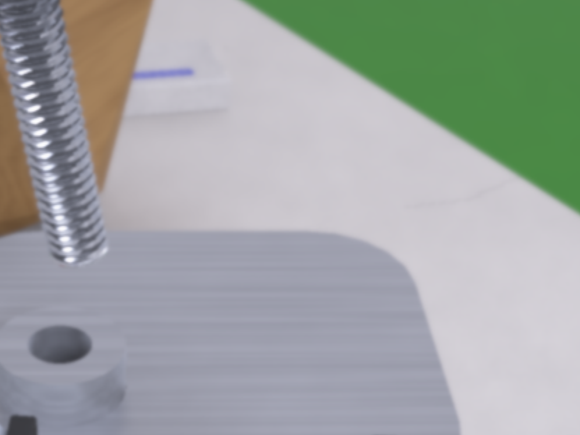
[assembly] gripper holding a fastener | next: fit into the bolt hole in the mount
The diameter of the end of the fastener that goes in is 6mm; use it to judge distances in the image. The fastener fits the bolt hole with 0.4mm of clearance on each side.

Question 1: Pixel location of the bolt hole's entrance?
[59, 344]
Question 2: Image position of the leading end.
[79, 251]
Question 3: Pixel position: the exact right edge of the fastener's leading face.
[108, 247]
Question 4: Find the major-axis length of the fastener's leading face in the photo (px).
59 px
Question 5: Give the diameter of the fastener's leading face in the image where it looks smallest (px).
33 px
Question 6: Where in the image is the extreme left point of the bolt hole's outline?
[27, 344]
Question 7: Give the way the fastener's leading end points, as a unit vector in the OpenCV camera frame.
[0.13, 0.75, 0.64]
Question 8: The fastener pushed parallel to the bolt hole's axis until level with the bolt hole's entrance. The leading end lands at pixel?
[80, 368]
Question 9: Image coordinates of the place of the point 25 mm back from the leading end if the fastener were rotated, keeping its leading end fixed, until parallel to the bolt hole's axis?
[76, 5]
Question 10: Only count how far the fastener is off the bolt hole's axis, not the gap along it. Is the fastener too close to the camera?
Yes.
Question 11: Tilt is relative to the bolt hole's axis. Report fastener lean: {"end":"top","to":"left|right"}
{"end":"top","to":"left"}
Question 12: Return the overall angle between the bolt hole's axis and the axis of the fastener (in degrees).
10 deg
